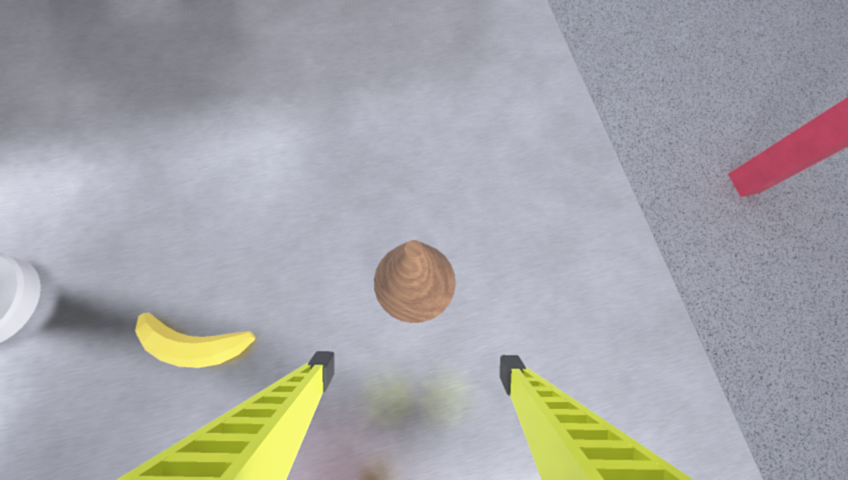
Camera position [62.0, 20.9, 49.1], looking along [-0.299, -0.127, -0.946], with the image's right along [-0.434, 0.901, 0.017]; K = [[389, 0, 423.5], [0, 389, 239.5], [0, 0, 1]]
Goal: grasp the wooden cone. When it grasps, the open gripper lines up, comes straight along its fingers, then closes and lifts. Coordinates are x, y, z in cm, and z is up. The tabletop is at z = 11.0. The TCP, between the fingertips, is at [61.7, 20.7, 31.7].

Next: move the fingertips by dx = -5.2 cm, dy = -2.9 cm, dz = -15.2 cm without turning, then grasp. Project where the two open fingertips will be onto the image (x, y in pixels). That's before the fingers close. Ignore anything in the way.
[372, 294] and [455, 295]

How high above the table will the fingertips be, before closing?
5.5 cm

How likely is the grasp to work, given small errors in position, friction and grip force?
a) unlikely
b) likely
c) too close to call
a
